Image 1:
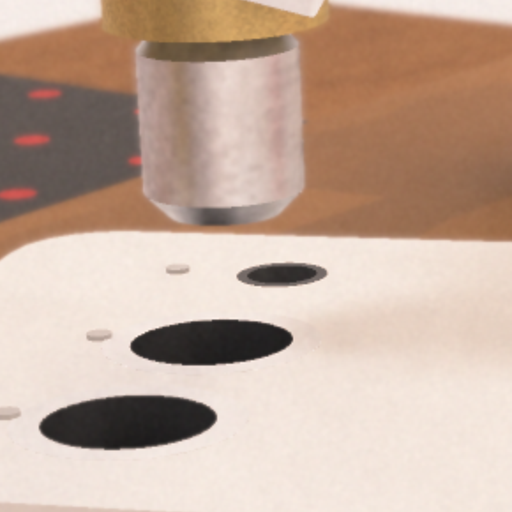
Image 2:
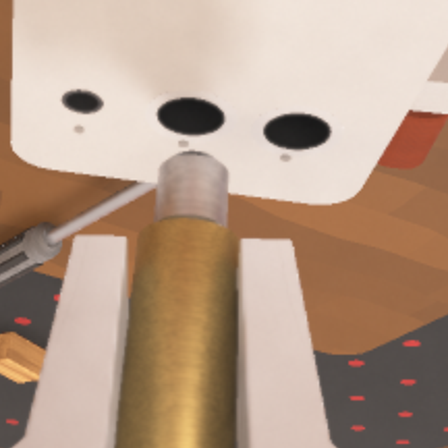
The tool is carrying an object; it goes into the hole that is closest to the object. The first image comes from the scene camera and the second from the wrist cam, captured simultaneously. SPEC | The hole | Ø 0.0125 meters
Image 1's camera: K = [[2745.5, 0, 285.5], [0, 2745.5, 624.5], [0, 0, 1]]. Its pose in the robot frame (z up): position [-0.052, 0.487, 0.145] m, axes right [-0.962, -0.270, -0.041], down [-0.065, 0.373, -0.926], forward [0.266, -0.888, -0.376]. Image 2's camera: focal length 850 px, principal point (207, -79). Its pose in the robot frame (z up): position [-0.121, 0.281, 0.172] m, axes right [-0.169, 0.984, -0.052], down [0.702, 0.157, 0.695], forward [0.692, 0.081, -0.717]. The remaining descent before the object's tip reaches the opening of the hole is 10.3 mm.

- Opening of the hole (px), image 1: (211, 342)
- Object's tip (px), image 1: (225, 212)
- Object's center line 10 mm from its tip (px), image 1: (218, 77)
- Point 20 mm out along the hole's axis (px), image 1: (197, 78)
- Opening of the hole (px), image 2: (190, 117)
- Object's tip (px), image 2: (194, 163)
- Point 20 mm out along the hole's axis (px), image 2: (182, 221)
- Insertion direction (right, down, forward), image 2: [0.05, -0.70, 0.72]
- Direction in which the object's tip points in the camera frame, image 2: [0.05, -0.70, 0.72]
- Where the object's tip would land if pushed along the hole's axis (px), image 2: (198, 111)
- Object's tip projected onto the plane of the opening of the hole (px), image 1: (232, 346)
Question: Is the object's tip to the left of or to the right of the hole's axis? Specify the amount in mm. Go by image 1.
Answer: Right, 2 mm
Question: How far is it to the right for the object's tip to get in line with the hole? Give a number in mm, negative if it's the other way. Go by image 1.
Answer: -2
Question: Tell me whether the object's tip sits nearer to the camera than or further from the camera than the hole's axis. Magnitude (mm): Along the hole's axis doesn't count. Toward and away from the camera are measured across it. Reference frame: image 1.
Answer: Nearer, 2 mm
